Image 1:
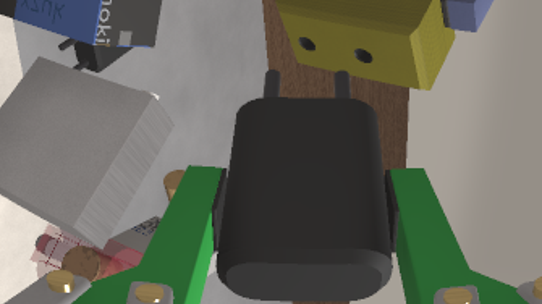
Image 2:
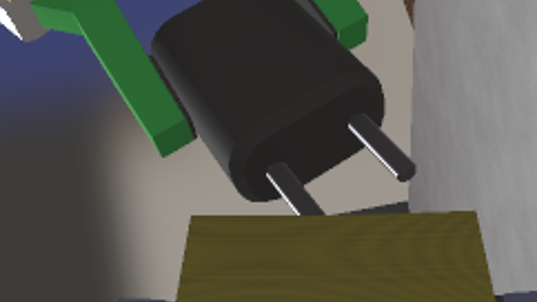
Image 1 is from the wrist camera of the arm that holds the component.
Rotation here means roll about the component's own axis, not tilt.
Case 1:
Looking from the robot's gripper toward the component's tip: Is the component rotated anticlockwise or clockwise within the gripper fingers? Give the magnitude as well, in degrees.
0°

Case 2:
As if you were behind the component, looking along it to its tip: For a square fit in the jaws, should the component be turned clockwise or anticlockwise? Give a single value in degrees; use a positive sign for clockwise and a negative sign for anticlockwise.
0
